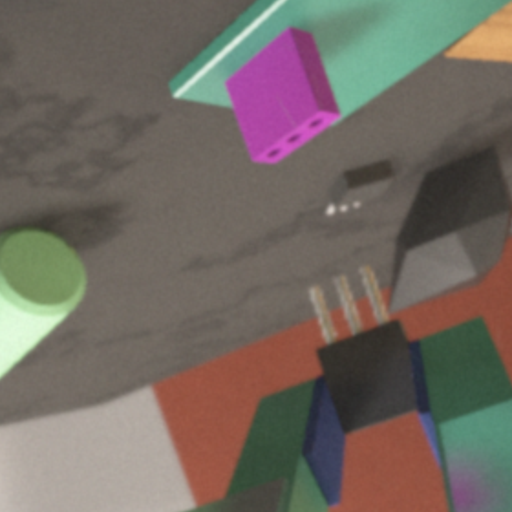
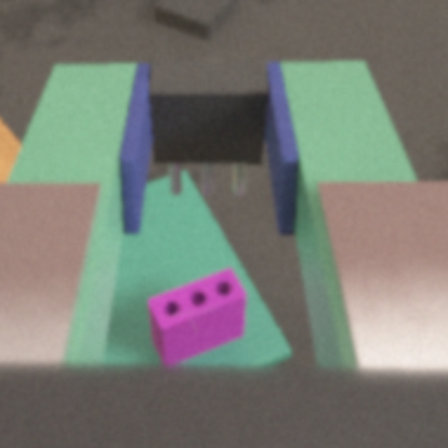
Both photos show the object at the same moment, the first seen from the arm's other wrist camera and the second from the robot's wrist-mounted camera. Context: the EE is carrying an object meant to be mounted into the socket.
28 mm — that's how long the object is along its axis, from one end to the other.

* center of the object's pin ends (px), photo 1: x=339, y=278
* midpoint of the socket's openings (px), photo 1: x=296, y=138
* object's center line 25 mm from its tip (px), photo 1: x=383, y=406
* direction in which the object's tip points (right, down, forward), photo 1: [-0.32, -0.95, 0.03]
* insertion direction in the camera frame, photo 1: [-0.34, -0.94, -0.04]
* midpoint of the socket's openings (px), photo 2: x=197, y=297
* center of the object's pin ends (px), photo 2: x=207, y=190
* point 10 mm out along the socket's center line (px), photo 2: x=196, y=266
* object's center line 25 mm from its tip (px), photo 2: x=208, y=89
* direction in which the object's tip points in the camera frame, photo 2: [0.05, 0.61, 0.79]
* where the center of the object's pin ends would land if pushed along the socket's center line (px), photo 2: x=207, y=273
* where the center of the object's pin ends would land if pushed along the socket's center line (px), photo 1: x=293, y=151
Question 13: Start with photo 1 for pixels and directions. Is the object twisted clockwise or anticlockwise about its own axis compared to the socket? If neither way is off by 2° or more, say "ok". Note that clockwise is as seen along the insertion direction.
clockwise
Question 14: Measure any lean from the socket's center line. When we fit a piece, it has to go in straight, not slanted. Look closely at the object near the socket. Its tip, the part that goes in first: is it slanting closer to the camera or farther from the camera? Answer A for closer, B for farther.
B
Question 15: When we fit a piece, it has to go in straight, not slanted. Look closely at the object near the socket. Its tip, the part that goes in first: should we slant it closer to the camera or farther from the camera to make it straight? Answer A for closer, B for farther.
A
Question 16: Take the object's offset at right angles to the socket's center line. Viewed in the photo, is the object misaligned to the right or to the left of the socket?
Left
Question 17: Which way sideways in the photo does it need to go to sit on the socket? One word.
right
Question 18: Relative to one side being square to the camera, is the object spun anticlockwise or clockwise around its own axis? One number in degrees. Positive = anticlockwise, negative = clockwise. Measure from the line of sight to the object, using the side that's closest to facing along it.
9
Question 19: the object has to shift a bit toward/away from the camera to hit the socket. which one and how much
toward, 5.2 mm
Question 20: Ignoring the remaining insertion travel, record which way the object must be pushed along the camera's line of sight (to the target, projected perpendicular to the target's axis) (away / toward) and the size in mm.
Toward, 5.2 mm
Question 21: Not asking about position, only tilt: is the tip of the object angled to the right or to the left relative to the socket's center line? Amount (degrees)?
right, 1°
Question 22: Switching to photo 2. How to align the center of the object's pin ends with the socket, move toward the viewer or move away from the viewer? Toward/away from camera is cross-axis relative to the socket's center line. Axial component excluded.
toward
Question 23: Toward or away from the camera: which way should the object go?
Toward the camera
